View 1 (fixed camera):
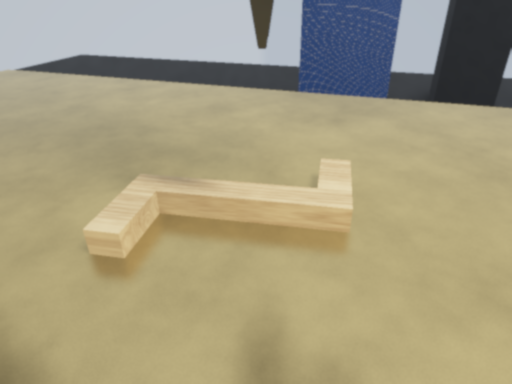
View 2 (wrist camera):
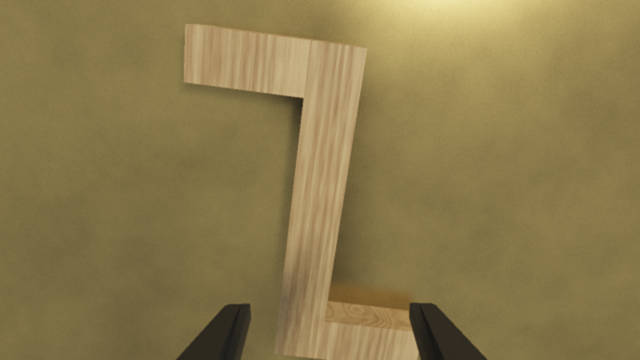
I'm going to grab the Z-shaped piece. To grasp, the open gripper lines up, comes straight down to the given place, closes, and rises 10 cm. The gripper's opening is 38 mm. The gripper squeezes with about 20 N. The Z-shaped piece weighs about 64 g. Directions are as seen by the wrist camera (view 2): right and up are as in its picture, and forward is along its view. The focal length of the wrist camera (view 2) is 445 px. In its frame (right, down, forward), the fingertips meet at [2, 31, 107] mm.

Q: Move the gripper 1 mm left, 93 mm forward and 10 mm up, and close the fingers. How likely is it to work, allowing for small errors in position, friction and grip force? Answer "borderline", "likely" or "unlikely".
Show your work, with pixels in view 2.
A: Open fingertips: [280, 227] and [365, 226]
Their height above the table: 23 mm
Way in: clear.
Between the pads: nothing. They close 5 mm short of it.
Answer: unlikely
